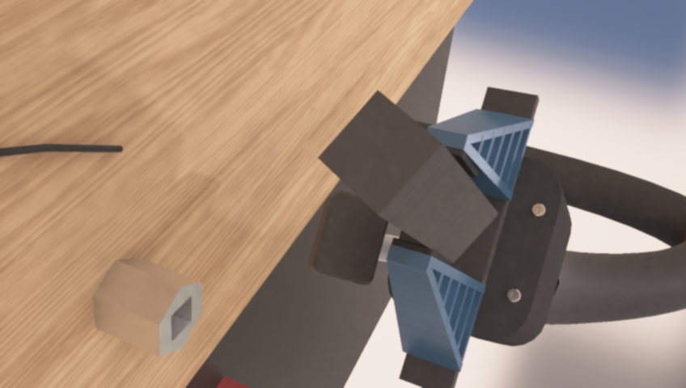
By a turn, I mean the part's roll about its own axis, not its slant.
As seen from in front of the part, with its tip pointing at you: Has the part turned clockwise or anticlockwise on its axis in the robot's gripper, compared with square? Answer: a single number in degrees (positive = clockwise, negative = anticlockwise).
26.2
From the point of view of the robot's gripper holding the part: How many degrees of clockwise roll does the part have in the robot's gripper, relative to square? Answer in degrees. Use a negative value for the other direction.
-26.2
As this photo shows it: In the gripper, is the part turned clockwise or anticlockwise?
clockwise
